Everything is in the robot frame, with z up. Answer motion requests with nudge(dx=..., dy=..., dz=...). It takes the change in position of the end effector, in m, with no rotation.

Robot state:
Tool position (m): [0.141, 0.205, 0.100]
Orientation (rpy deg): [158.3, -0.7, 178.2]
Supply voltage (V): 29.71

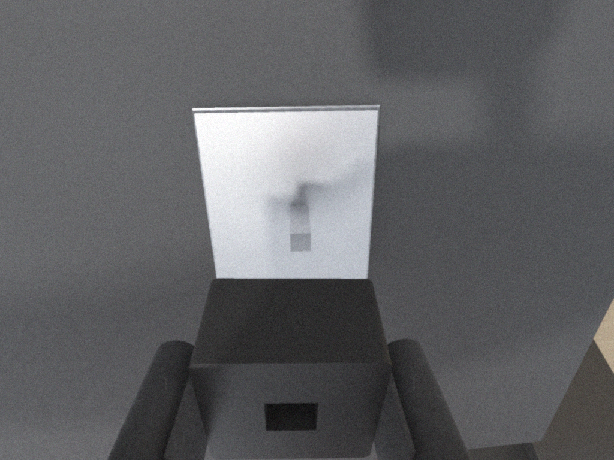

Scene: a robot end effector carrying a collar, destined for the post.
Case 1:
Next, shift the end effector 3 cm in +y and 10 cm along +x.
nudge(dx=0.100, dy=0.030, dz=0.000)
